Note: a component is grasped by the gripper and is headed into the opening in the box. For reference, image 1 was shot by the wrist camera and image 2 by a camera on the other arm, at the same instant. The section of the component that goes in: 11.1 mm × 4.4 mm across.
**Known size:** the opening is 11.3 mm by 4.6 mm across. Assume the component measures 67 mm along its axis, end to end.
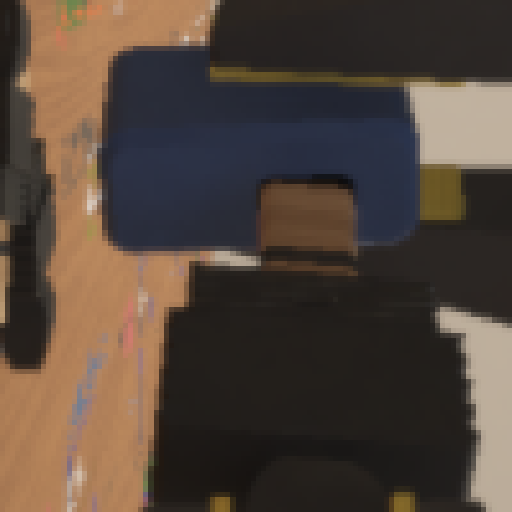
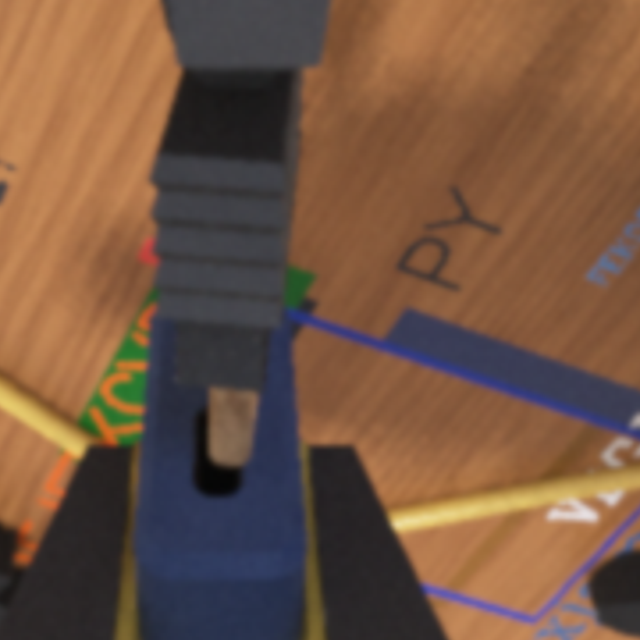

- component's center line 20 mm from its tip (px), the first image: [309, 307]
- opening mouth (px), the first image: [305, 195]
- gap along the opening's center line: 4 mm
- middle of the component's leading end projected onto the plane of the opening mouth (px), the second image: [234, 448]
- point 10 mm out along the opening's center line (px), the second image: [218, 386]
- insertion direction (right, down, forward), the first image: [-0.04, -0.37, 0.93]
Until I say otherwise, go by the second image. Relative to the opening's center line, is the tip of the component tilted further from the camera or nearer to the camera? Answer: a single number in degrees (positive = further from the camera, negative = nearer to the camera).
-3
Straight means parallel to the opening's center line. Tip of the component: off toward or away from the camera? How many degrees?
Toward, 3°
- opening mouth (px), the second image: [218, 449]
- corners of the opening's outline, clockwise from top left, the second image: [198, 407], [238, 407], [239, 493], [196, 493]
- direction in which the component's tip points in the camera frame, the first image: [0.01, -0.37, 0.93]
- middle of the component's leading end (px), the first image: [307, 200]
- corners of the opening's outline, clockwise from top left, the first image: [259, 181], [352, 177], [352, 209], [260, 213]
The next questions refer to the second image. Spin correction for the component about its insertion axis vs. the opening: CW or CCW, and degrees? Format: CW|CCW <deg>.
CCW 7
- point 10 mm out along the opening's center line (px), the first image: [310, 244]
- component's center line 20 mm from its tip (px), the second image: [235, 284]
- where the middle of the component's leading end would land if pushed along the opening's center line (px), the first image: [305, 182]
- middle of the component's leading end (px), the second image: [234, 425]
